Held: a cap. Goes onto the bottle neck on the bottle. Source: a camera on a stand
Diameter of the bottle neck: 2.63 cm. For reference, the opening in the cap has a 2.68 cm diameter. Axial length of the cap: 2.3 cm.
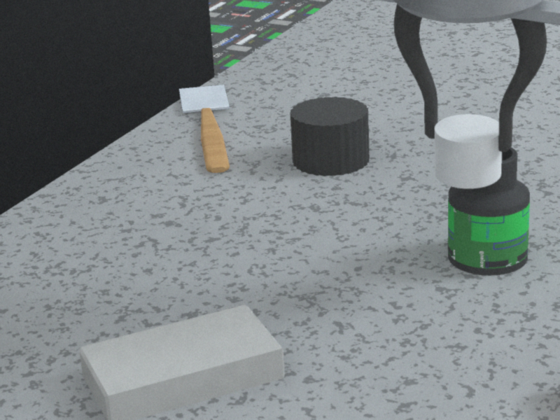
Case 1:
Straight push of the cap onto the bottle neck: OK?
No. Tilt the cap's upper end 3 deg away from the viewer, pivoting on its bottom. Move the cap 10.1 mm to the right and 25.9 mm away from the viewer. Then guide it straight on.

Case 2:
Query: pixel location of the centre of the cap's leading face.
[467, 173]

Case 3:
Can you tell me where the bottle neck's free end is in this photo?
[489, 152]

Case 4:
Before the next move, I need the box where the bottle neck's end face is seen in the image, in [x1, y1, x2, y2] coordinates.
[463, 142, 516, 163]

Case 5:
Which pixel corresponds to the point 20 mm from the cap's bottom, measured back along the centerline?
[468, 134]

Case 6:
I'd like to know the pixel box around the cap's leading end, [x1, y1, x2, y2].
[434, 158, 501, 188]

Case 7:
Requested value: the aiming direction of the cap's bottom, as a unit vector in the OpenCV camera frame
[0.05, 0.88, 0.48]

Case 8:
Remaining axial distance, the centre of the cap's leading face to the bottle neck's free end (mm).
0.8 mm

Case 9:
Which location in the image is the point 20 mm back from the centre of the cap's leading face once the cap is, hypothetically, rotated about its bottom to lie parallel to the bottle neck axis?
[468, 133]

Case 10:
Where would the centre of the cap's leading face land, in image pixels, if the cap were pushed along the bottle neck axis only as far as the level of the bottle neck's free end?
[467, 175]
